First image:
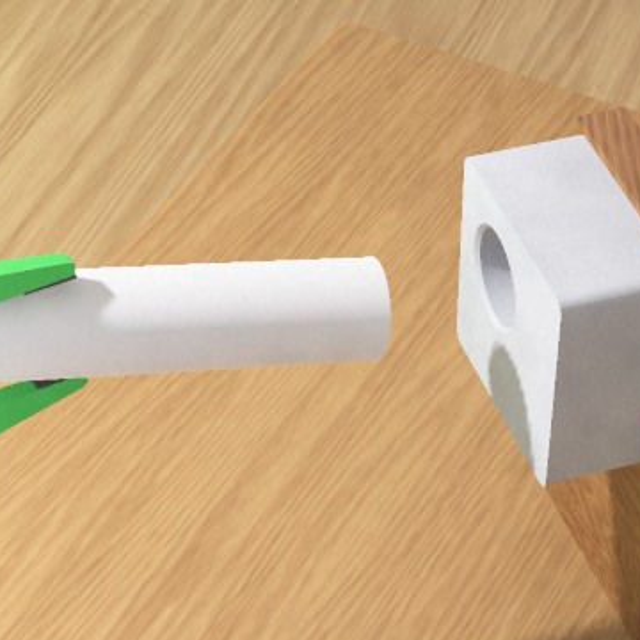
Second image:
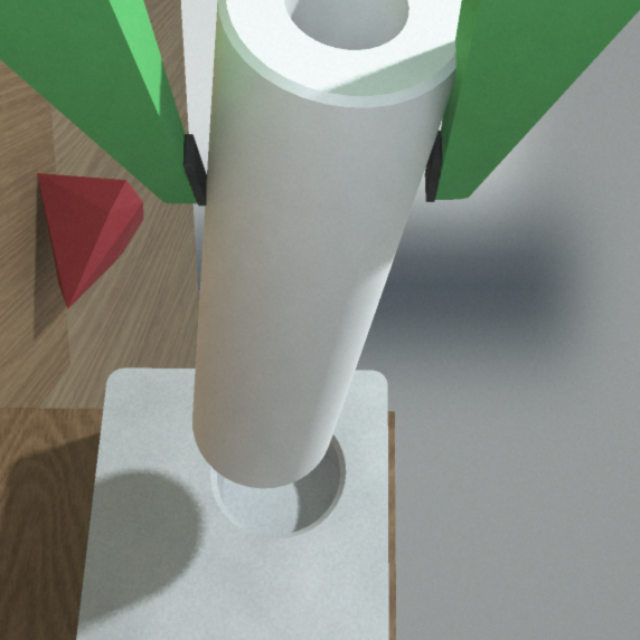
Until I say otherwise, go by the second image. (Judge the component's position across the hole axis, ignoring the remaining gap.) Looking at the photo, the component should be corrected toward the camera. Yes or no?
No

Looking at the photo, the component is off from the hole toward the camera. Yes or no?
Yes

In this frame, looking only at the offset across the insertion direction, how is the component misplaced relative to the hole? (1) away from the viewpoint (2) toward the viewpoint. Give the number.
2

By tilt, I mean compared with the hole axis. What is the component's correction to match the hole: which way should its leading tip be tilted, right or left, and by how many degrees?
Right, 9.4 degrees

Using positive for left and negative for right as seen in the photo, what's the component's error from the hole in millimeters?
+0.9 mm
